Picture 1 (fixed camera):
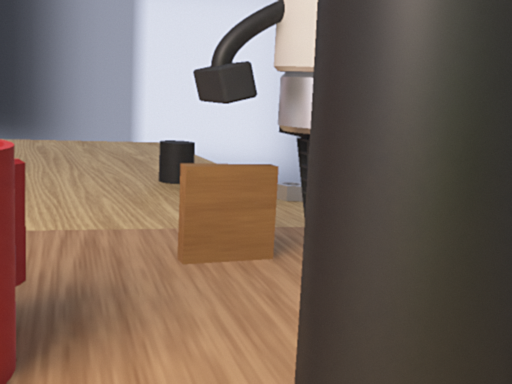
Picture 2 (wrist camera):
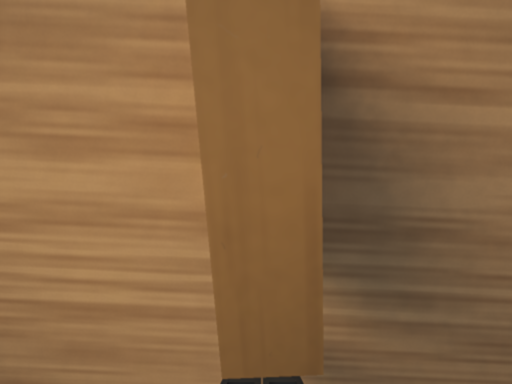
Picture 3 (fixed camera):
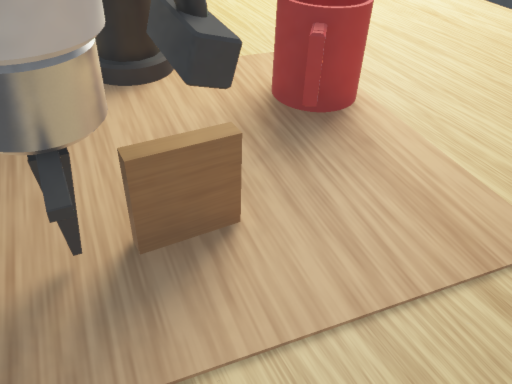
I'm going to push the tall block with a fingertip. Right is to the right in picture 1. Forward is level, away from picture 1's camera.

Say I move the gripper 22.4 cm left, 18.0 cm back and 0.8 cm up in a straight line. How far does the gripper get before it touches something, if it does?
About 2.7 cm
